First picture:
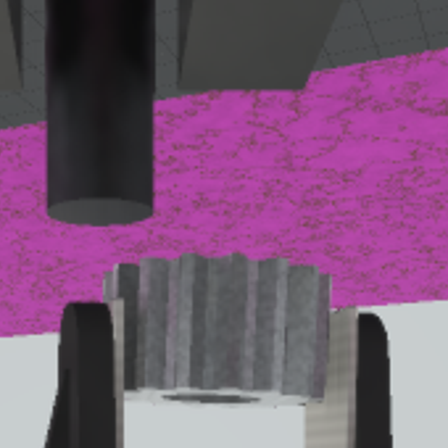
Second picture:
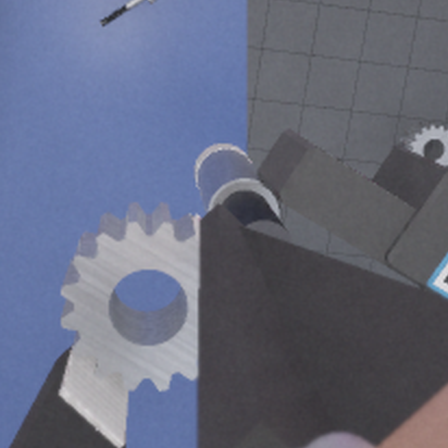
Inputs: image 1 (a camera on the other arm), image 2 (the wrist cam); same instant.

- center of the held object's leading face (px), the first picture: (216, 278)
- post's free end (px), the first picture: (100, 213)
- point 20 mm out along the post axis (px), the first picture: (100, 392)
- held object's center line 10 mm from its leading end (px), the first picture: (213, 356)
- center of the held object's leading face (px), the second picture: (147, 277)
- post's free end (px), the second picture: (263, 251)
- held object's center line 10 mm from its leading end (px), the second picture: (147, 296)
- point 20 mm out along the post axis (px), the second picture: (282, 288)
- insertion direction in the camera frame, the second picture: [0.00, -0.15, 0.99]
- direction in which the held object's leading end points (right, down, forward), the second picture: [-0.03, -0.12, 0.99]
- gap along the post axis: 4.1 mm
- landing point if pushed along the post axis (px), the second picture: (147, 270)
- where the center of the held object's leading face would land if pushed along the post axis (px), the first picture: (216, 246)
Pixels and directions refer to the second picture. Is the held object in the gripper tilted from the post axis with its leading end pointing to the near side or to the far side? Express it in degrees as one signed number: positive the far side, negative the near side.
+1
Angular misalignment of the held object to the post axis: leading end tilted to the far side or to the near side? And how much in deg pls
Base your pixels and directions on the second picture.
1° to the far side
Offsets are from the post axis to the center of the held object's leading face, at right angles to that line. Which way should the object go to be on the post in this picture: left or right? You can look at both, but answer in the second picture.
right
